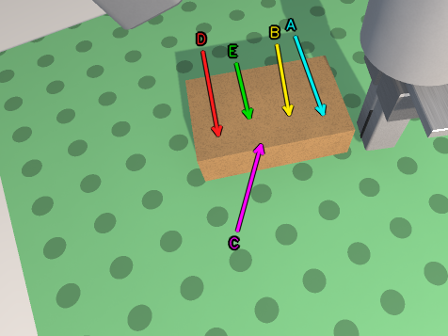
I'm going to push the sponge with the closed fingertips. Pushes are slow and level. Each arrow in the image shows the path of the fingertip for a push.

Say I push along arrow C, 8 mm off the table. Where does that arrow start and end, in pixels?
From (237, 230) to (260, 145)

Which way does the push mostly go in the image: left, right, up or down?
up

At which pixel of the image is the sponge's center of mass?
(267, 116)

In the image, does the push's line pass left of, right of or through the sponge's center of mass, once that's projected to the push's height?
Through it

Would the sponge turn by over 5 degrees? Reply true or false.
false
